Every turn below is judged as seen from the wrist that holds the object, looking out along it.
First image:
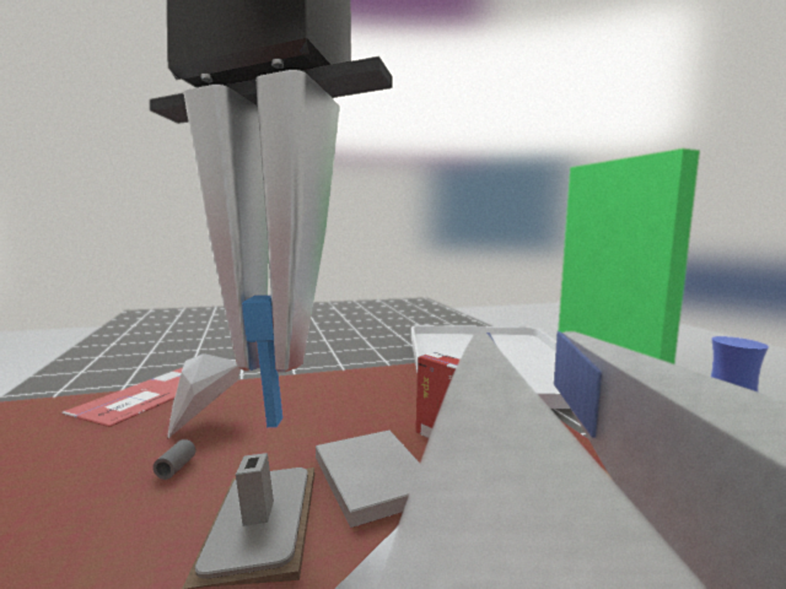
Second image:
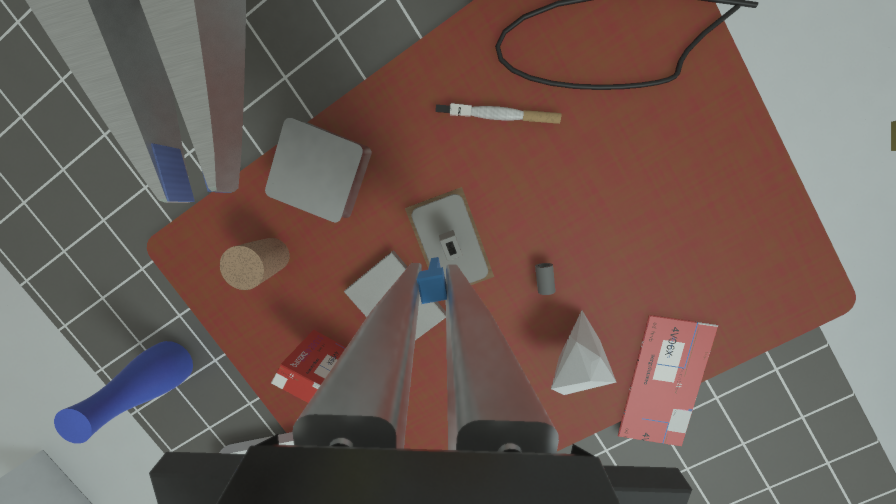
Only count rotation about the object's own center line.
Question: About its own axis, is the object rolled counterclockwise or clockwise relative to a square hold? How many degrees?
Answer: Counterclockwise, 13.5°

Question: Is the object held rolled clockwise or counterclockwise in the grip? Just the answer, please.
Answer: Counterclockwise
